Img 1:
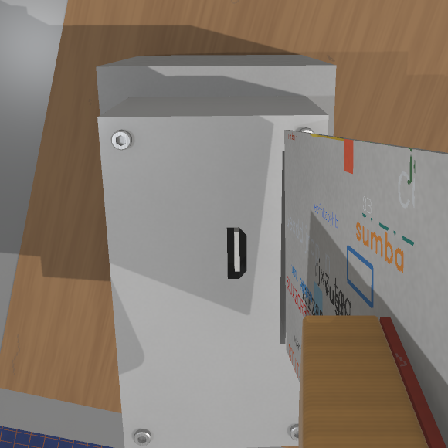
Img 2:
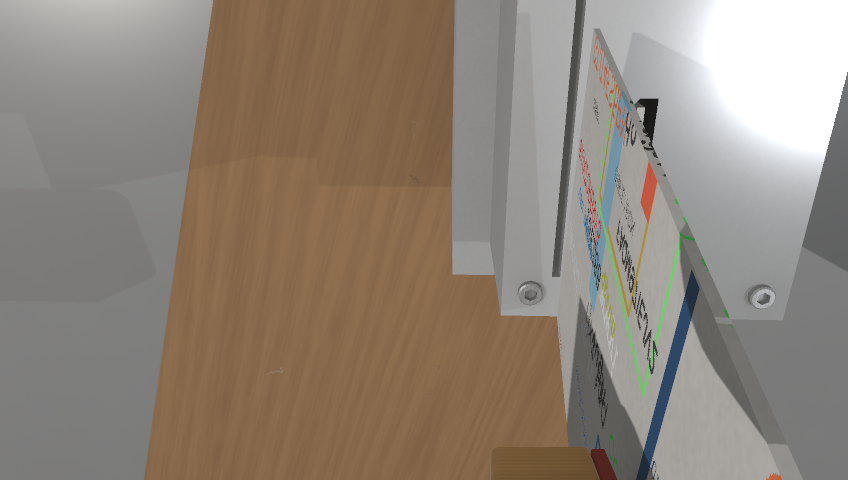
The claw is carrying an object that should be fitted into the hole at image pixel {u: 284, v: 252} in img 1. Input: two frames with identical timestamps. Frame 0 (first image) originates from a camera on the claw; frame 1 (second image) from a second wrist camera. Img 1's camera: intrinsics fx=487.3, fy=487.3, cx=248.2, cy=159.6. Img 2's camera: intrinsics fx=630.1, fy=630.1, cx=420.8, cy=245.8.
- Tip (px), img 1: [286, 241]
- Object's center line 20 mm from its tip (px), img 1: [306, 267]
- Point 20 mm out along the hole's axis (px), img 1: [293, 291]
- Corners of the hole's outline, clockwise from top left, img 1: [282, 153], [288, 153], [285, 341], [279, 341]
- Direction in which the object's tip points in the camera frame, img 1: [-0.12, -0.09, 0.99]
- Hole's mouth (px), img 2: [568, 139]
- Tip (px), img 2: [575, 190]
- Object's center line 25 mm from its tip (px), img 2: [590, 275]
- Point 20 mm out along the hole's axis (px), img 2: [591, 172]
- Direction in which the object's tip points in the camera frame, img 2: [0.12, -0.54, 0.83]
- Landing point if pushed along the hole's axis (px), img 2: [566, 176]
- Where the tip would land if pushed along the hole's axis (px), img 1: [283, 228]
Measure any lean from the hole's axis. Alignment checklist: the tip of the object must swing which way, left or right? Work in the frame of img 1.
right
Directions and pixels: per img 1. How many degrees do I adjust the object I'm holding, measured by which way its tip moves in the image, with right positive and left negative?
7°
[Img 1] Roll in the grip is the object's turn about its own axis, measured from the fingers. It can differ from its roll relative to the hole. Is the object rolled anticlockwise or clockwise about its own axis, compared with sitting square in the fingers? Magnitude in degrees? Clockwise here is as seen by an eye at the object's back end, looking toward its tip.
1° anticlockwise
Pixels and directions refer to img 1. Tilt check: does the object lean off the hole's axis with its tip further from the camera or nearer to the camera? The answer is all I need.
Further
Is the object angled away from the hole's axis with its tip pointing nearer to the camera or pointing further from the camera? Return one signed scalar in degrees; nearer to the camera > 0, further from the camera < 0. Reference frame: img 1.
-8
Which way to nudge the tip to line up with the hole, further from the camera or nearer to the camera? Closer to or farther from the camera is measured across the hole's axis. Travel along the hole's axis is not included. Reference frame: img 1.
Further
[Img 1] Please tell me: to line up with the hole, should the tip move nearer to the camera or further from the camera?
Further
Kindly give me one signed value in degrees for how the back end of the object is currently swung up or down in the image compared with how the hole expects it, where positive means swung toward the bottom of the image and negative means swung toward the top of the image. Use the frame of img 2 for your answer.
+9°
